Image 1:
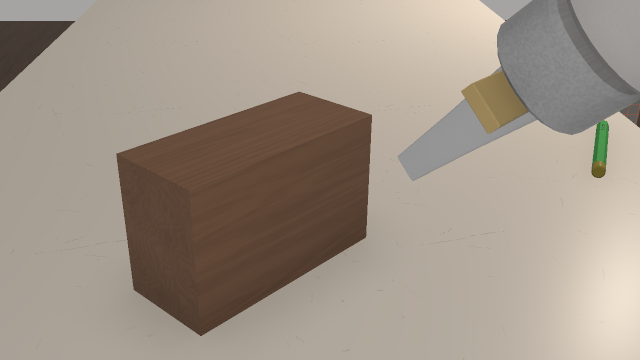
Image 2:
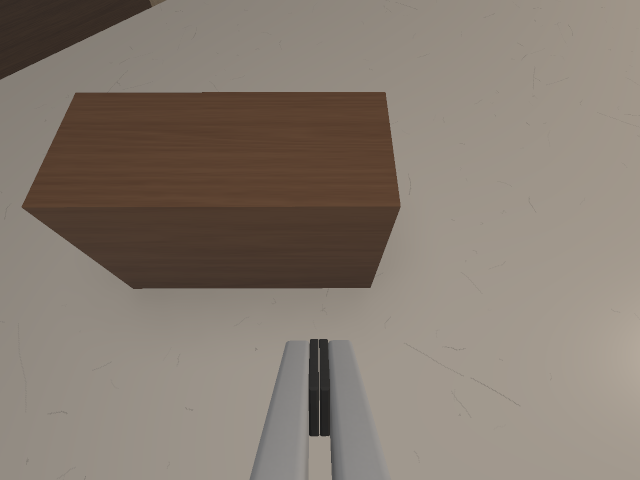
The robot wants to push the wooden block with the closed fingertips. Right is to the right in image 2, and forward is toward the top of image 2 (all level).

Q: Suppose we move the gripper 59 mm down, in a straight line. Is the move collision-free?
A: Yes

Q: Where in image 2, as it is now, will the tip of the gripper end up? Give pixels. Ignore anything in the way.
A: [319, 382]

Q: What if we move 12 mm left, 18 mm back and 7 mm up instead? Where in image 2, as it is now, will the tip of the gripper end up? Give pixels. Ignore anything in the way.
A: [268, 433]

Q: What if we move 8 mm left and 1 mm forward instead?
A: [290, 355]

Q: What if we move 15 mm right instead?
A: [371, 359]

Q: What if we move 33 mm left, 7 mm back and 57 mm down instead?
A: [238, 400]
